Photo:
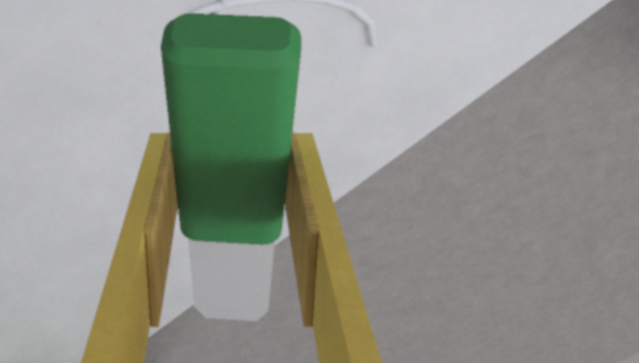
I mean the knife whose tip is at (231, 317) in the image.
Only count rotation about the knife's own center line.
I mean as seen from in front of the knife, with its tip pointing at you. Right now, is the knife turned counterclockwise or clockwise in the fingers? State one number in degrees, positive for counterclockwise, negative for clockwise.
4
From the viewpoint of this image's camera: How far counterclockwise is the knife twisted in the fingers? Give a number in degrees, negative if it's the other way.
-4
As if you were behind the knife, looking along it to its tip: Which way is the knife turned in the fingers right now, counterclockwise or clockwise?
Clockwise
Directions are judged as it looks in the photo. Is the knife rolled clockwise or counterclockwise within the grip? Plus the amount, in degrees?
4° clockwise
